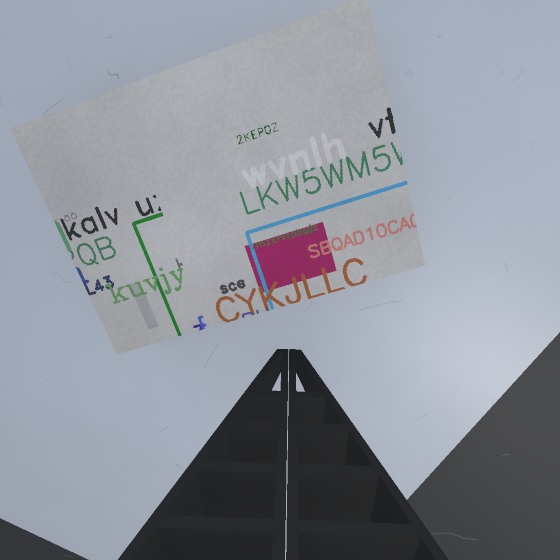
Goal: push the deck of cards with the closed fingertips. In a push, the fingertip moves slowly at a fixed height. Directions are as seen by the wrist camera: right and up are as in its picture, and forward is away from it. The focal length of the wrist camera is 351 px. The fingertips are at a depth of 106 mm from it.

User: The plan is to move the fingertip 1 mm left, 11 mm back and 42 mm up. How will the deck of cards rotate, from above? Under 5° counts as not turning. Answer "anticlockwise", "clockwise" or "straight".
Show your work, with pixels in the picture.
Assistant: The push goes from (288, 358) to (286, 213).
In the picture, it goes mostly up.
The center of mass is at (230, 198).
The push's line passes right of the center of mass.
Pushing up, right of the center of mass, turns it counterclockwise.
Answer: anticlockwise

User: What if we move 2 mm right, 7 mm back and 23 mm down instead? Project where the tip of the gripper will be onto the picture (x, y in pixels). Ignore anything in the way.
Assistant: (294, 444)

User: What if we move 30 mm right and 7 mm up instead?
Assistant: (387, 336)

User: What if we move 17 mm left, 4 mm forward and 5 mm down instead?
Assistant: (235, 372)
